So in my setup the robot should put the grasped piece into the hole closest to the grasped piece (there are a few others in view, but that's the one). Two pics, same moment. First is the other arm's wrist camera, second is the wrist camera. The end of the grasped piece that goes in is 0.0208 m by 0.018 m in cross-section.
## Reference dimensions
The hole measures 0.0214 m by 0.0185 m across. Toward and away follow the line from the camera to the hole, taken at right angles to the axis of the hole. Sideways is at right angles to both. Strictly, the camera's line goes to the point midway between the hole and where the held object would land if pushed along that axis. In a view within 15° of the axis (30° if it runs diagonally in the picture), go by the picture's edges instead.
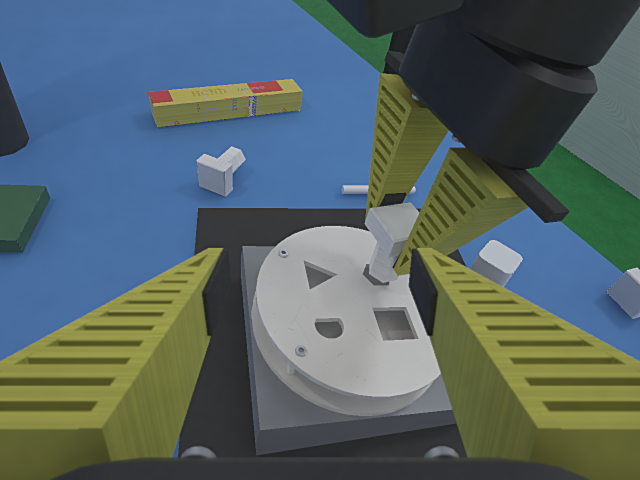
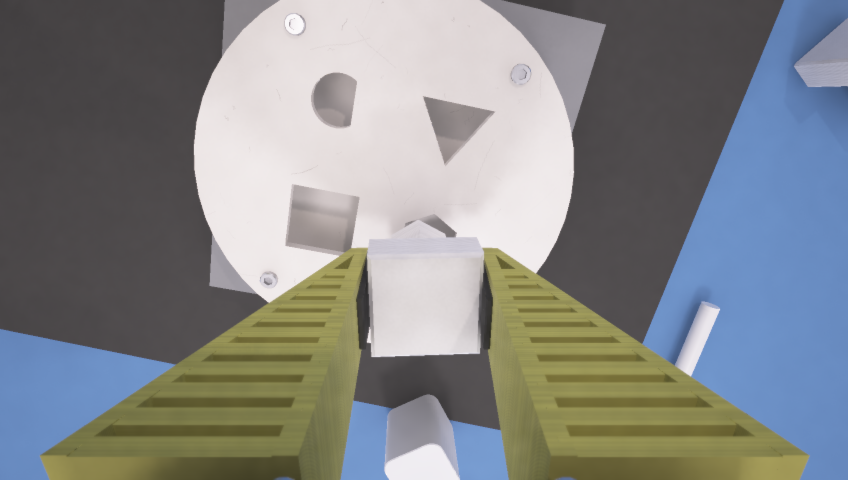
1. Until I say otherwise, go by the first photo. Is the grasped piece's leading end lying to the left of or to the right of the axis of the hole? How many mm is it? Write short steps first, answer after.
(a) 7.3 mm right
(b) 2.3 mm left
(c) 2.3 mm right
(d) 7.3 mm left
Tip at [382, 271], hole at [377, 274]
Gap along the axis ≈ 7.2 mm
Pushed straight in, it lands at [379, 278]
Its miss has a component of 3.5 px to the right
Scale that way ≈ 1.55 px/mm
Offset = 3.5 / 1.55 = 2.3 mm
So: c
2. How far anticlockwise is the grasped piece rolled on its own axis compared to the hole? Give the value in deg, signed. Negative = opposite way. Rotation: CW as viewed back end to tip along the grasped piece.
12
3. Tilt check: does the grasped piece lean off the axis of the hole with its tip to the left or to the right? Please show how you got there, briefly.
Tip at [382, 271]
30 mm back along its center line: [396, 237]
If it were straight, that would be at [399, 238]
The difference has a component of 3.2 px to the left
At about 1.71 px/mm, that's 3.2 / 1.71 = 1.9 mm
Its back end leans asin(1.9 / 30) = 4° that way, so its tip points to the right
So: right
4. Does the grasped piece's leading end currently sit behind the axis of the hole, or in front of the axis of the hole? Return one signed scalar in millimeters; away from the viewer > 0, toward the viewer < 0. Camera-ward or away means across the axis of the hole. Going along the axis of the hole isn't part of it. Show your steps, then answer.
The first photo: tip at [382, 271], hole at [377, 274]
The second photo: tip at [418, 248], hole at [428, 241]
Let g be the gap along the axis, d the offset away from the first photo's camera, and s the offset to the right in the first photo
s ≈ 2.2 mm
In the first photo it looks 3.3 mm out along the axis: 0.72 g + 0.7 d = 3.3
In the second photo it looks -3.5 mm across the axis (right is positive): 0.63 d - 0.78 s = -3.5
Solving: g = 7.3 mm, d = -2.8 mm
So: -2.8
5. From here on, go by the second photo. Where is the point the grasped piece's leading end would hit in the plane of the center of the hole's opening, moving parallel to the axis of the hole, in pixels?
[418, 240]
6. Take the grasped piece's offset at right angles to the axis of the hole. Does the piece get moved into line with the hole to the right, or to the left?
right
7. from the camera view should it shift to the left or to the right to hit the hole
to the right
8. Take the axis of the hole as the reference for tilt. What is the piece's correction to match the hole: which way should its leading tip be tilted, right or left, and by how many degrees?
Right, 3 degrees
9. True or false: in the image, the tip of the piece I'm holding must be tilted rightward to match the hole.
True
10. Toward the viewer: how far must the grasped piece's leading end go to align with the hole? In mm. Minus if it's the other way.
-0.6
